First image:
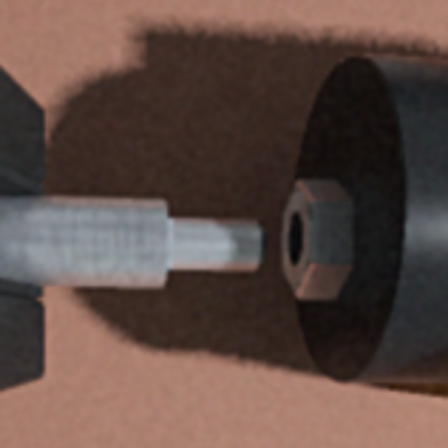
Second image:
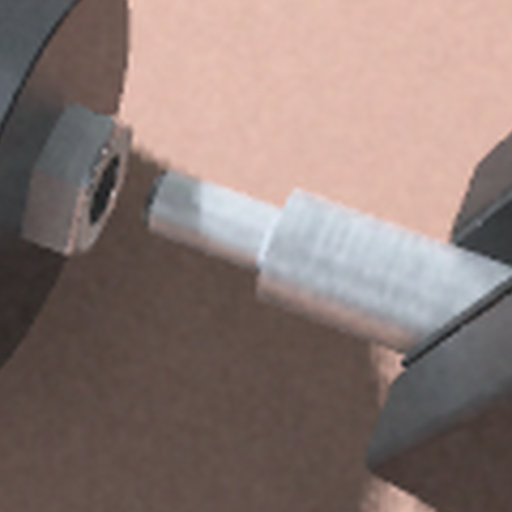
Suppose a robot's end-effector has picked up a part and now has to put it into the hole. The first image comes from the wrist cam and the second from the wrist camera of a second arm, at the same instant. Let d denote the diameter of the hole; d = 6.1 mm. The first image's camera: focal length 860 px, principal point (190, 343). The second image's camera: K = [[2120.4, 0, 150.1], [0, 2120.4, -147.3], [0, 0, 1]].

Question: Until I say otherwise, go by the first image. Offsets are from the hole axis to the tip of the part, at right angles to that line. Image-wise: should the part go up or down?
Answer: Up

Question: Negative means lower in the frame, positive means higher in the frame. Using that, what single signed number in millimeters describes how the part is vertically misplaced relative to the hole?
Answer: -1 mm

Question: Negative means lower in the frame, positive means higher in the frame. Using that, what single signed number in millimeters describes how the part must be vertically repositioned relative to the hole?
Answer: +1 mm
